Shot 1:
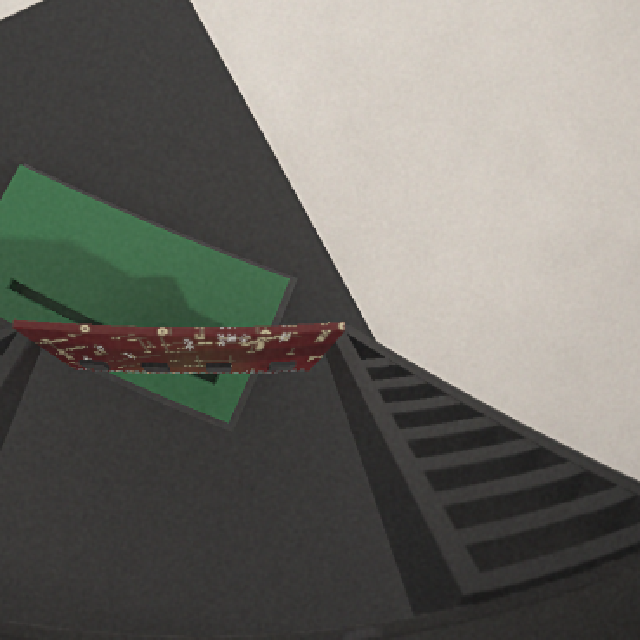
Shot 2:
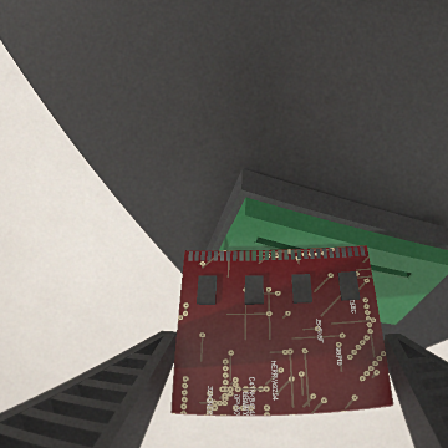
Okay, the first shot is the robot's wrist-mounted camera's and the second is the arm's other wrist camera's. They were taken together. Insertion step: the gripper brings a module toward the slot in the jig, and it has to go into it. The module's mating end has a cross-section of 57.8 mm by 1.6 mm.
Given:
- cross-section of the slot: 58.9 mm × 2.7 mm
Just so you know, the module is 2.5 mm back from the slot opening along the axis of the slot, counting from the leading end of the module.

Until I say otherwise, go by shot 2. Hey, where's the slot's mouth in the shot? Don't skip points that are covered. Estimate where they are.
[339, 261]
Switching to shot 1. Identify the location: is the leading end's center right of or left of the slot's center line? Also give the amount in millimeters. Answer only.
right, 21 mm
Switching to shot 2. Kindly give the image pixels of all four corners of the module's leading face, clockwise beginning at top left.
[187, 250], [364, 245], [363, 247], [188, 252]
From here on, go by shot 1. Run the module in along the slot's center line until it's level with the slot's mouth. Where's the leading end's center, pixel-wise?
[191, 370]
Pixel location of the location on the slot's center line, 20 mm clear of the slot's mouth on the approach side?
[94, 326]
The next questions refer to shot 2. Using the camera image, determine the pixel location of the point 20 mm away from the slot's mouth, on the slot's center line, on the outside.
[346, 310]
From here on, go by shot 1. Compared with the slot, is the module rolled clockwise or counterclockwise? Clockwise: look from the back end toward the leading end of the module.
counterclockwise
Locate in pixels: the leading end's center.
[191, 370]
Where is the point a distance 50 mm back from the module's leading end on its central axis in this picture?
[177, 334]
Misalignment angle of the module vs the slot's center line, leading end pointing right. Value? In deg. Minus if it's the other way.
1
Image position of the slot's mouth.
[108, 332]
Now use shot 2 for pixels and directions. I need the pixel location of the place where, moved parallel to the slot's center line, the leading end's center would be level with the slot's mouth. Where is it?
[276, 244]
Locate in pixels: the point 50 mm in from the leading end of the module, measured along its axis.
[282, 405]
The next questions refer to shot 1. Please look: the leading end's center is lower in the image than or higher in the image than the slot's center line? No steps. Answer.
lower
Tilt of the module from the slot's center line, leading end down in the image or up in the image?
down
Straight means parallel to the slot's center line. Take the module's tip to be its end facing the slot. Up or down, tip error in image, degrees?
Down 7°
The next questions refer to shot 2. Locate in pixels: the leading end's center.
[276, 250]
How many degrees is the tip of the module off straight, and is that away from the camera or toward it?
8°, toward the camera
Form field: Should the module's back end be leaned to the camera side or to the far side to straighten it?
The back end should be leaned 8° to the camera side.
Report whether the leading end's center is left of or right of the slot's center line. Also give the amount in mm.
left, 20 mm
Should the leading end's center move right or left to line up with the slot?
right
